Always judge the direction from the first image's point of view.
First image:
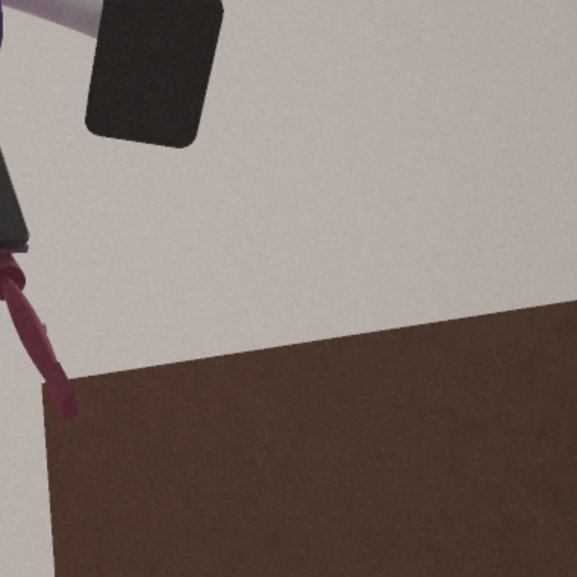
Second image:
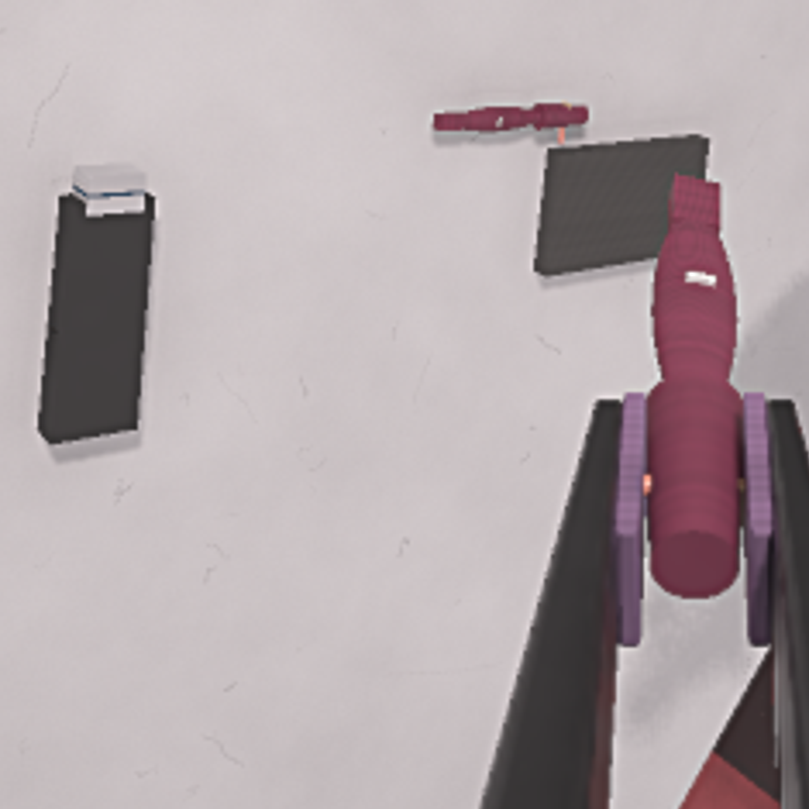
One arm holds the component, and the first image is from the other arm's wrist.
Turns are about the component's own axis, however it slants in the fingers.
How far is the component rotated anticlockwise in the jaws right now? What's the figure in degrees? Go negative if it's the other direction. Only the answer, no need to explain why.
13
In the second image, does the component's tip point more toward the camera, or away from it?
Away
